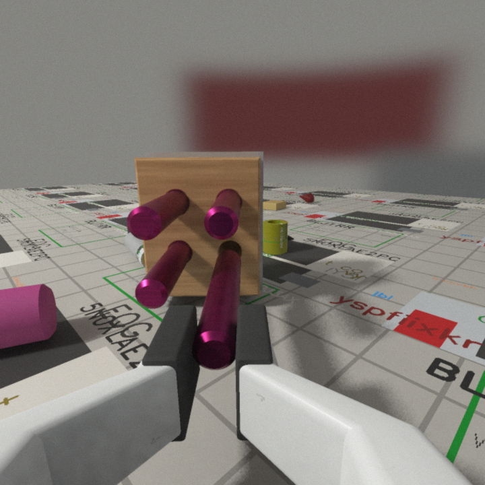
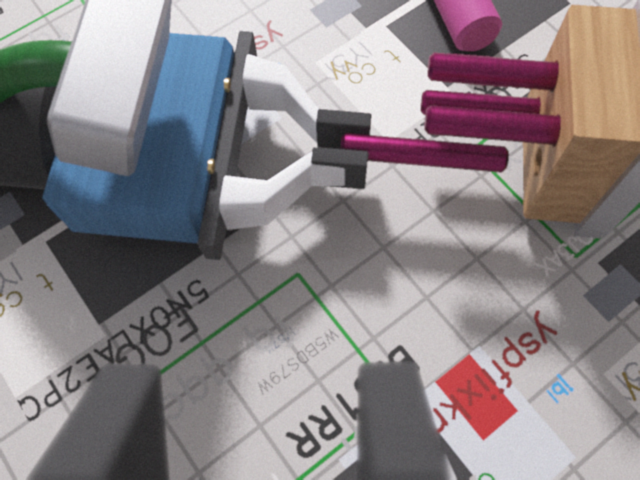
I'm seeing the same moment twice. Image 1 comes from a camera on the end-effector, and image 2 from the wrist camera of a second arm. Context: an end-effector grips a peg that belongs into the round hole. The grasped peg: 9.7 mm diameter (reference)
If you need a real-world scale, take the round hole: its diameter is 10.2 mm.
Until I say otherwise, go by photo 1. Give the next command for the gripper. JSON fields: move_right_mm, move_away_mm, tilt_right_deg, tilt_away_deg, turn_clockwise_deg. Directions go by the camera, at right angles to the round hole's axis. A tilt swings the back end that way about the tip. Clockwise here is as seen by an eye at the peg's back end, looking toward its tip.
{"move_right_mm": -0.1, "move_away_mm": -0.1, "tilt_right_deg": 0, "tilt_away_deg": 0, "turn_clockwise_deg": 0}
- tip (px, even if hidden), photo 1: (228, 260)
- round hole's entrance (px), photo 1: (230, 252)
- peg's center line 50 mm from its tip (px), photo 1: (218, 329)
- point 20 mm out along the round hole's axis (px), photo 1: (227, 268)
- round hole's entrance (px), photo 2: (537, 162)
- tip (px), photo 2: (506, 159)
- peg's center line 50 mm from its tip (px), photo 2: (368, 148)
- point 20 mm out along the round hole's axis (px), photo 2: (481, 157)
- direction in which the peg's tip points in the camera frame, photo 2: [0.99, 0.09, -0.05]
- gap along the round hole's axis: 10.9 mm
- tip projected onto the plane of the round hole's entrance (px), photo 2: (537, 162)
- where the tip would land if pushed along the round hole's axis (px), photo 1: (230, 252)
